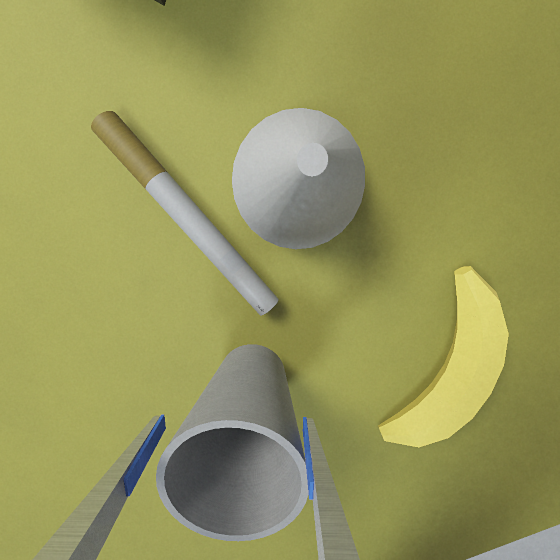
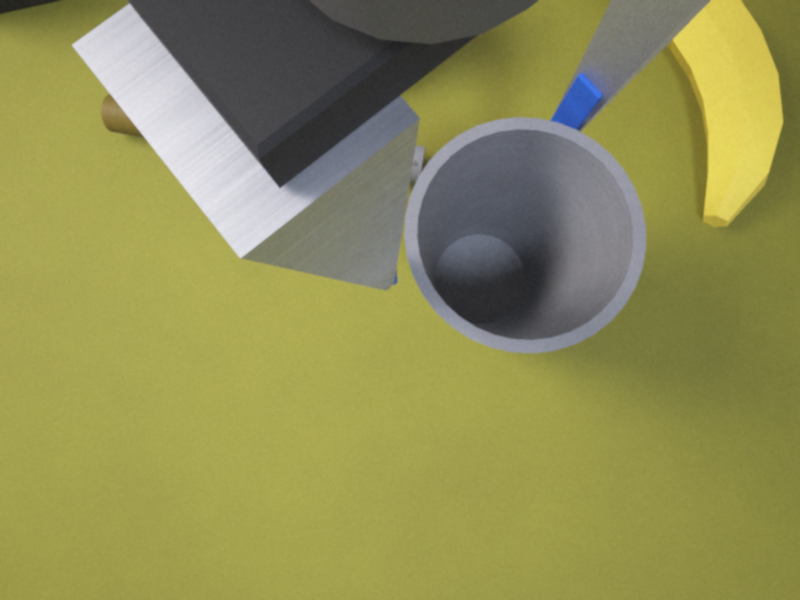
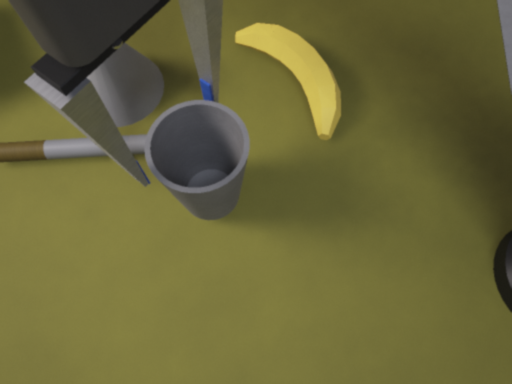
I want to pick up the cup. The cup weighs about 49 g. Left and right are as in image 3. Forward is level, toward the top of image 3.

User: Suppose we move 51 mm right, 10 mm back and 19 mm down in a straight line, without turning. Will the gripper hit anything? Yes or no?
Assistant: Yes
